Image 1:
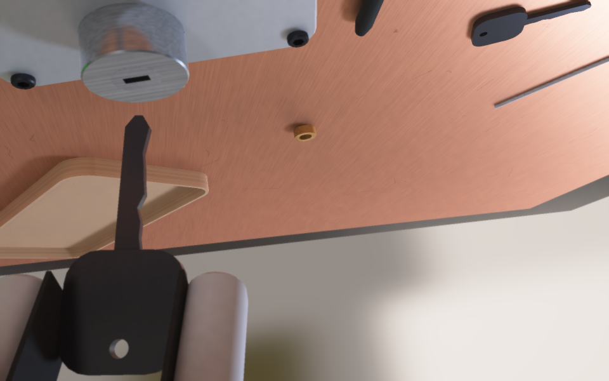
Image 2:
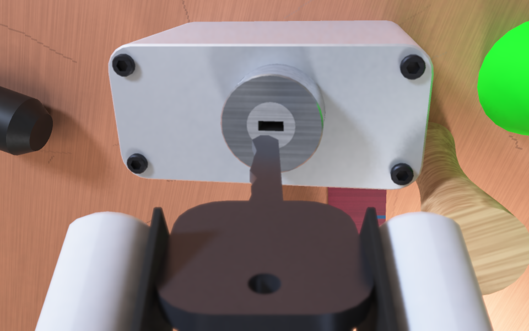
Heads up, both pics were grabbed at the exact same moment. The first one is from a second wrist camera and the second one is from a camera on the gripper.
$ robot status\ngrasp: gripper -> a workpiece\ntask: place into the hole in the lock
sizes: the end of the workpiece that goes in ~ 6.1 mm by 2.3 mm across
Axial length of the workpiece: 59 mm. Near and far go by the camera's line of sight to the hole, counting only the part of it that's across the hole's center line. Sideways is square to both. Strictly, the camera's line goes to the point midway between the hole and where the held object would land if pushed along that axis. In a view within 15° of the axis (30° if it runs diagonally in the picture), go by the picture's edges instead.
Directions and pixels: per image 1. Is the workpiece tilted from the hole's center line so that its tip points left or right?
Right

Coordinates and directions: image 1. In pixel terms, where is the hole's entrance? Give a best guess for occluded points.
(136, 79)

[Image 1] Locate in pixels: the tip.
(140, 117)

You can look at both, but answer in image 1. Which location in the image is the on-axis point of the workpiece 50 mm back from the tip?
(123, 329)

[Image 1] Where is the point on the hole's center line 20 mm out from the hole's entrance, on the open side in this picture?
(143, 154)

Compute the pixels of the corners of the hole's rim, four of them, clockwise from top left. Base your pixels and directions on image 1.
(122, 78), (148, 74), (151, 79), (125, 83)

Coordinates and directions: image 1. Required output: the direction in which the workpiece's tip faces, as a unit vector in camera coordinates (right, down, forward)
[-0.01, -0.96, 0.28]

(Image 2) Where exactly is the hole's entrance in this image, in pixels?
(270, 126)

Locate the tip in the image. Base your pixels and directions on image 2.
(264, 140)

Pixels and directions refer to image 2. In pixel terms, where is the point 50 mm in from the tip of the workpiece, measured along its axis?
(264, 274)

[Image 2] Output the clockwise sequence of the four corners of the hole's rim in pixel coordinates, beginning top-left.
(258, 120), (283, 121), (283, 131), (258, 130)

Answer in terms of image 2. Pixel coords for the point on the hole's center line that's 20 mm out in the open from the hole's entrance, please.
(257, 155)

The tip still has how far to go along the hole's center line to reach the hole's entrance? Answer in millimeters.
10 mm

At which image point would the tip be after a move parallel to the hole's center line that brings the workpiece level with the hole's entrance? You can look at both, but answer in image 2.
(270, 126)

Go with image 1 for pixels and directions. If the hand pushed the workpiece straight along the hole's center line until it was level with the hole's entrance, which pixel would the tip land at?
(136, 79)
